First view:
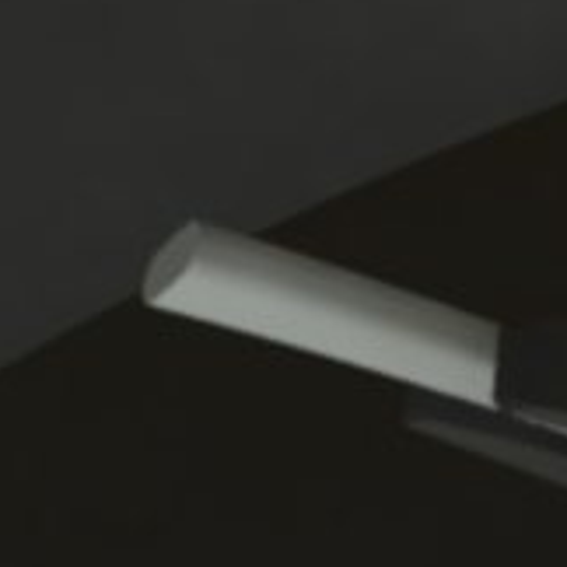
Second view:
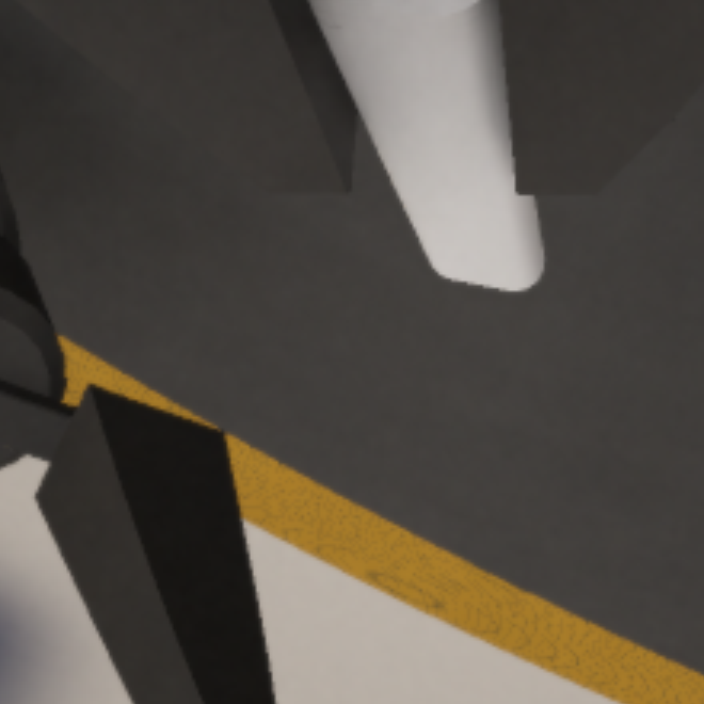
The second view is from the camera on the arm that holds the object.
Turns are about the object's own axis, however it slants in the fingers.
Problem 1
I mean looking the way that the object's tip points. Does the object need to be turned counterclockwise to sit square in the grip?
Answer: yes
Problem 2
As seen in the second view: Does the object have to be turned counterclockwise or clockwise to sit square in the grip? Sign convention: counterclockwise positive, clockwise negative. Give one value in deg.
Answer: 12
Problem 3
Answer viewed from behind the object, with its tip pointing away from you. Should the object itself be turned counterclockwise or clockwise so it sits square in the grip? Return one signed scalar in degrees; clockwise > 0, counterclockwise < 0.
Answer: -12
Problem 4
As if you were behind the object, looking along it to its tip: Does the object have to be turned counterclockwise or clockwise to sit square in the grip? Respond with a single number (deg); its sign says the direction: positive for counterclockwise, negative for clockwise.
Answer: 12
